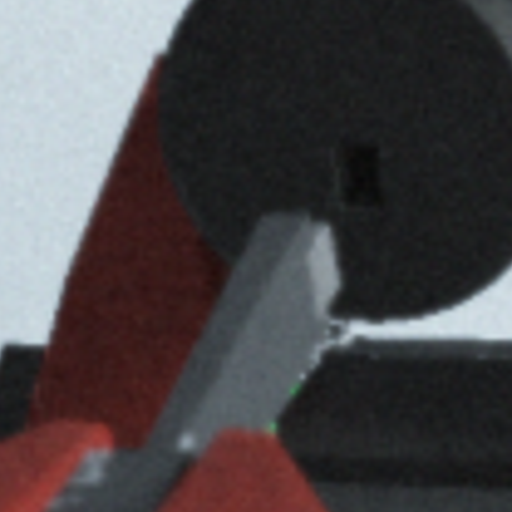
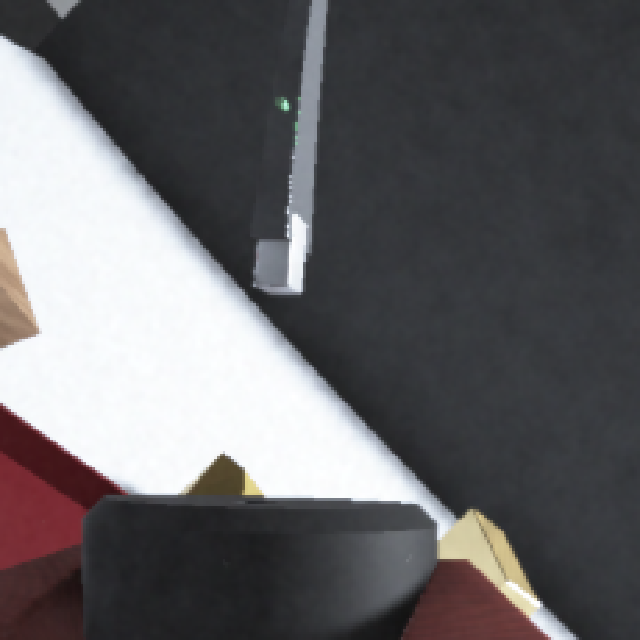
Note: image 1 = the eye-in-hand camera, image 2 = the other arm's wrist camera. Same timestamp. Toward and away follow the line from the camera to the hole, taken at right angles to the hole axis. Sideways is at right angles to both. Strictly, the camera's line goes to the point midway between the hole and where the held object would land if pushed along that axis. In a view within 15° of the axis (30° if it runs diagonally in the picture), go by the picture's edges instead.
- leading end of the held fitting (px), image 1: x=311, y=255
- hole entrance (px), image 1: x=358, y=177
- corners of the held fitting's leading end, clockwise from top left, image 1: x=281, y=224, x=328, y=220, x=340, y=287, x=293, y=290
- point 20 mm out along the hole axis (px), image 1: x=304, y=254
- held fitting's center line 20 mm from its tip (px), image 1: x=252, y=352
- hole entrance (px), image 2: x=253, y=502
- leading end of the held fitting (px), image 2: x=277, y=289
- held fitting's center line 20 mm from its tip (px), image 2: x=294, y=118
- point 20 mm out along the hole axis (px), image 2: x=258, y=321
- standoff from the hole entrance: 23.7 mm
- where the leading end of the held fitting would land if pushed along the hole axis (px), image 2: x=272, y=502
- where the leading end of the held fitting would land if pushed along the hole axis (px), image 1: x=375, y=164

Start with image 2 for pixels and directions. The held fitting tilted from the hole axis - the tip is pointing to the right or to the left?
left

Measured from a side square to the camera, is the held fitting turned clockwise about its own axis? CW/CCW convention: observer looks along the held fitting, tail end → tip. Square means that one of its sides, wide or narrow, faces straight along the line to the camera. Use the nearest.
yes

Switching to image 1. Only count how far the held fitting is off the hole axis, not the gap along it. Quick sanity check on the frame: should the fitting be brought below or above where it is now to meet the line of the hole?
Below

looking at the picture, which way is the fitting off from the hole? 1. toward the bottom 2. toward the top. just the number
2
